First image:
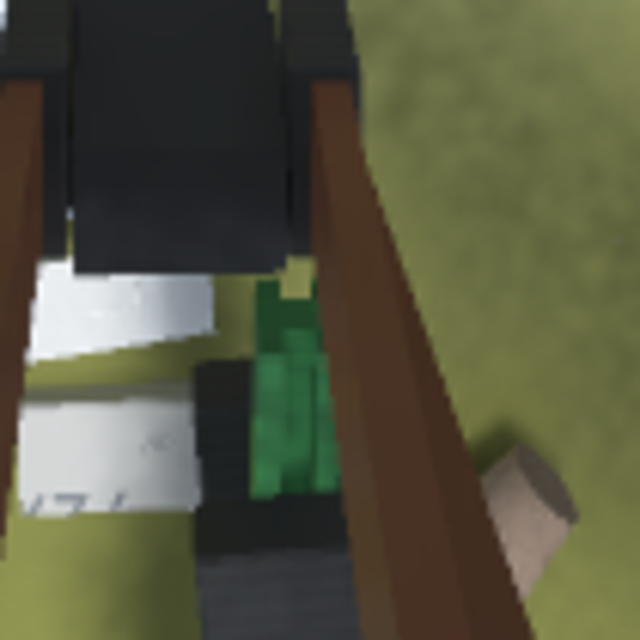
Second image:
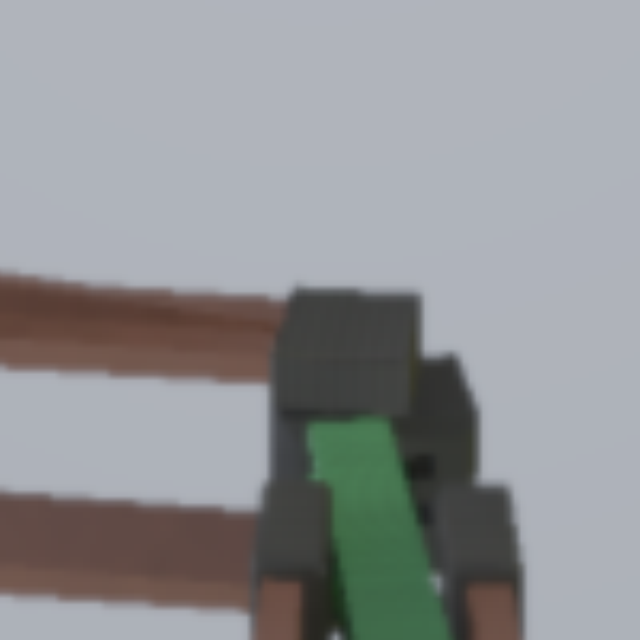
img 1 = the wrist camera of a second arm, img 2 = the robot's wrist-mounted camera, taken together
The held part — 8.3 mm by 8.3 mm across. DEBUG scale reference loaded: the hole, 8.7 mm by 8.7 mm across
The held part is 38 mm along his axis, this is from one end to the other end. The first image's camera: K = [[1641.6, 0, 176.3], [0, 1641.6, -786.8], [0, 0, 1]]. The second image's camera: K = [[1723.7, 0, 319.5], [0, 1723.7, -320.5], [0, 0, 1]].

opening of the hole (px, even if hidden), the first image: [191, 172]
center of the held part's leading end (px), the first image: [298, 314]
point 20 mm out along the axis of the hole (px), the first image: [189, 329]
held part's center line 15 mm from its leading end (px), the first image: [294, 432]
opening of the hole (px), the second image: [397, 492]
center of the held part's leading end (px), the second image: [349, 457]
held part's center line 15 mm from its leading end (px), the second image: [368, 540]
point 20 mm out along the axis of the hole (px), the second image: [427, 601]
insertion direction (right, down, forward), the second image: [-0.11, -0.10, 0.99]
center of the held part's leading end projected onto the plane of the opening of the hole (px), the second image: [337, 408]
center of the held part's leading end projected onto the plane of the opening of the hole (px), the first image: [301, 230]
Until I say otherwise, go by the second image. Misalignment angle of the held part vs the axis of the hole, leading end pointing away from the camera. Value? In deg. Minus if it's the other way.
0
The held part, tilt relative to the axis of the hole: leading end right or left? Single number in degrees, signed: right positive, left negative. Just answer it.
0
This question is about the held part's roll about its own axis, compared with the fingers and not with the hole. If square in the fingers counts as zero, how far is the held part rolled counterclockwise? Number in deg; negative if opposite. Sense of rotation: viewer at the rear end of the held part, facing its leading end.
0
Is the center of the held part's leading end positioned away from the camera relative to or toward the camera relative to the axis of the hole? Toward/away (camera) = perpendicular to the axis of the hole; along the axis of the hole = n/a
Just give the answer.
toward
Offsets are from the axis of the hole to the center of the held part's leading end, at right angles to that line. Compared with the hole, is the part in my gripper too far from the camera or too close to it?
It's too close to the camera.
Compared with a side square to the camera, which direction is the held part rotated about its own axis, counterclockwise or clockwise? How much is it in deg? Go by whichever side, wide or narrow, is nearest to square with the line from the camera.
13° clockwise
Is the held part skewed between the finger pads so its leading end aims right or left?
left
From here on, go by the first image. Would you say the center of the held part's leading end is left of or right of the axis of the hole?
right
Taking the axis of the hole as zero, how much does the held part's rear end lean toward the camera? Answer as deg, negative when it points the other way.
0
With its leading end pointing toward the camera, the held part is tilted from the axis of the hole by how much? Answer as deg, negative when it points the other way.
0
